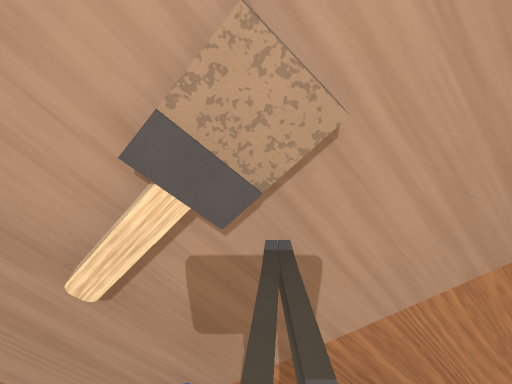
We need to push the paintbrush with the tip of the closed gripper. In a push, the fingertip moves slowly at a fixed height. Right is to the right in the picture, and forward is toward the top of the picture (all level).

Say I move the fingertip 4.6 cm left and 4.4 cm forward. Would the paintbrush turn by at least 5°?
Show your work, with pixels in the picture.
The push goes from (277, 249) to (169, 168).
In the picture, it goes mostly left.
The center of mass is at (187, 177).
The push's line passes through the center of mass.
Pushing left, through the center of mass, slides it with almost no turn.
Answer: No.

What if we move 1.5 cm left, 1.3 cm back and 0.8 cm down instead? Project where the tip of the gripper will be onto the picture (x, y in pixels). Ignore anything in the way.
(247, 257)

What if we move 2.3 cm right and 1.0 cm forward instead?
(327, 234)

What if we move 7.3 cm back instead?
(272, 338)

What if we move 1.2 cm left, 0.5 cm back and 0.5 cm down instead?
(252, 250)
